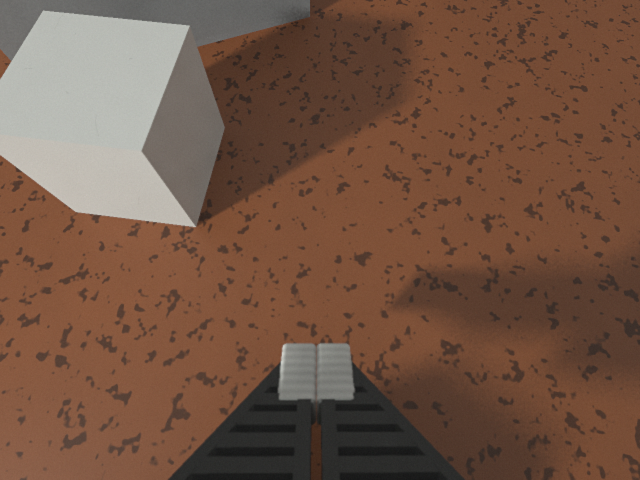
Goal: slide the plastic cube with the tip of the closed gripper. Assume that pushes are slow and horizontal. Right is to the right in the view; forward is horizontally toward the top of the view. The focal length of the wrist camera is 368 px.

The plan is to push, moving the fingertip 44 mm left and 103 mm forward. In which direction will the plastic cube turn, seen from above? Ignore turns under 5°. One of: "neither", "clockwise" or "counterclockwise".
counterclockwise

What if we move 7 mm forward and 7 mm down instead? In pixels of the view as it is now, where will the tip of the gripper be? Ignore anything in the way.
[316, 332]

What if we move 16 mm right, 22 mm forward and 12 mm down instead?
[366, 286]

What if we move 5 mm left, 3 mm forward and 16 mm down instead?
[300, 349]
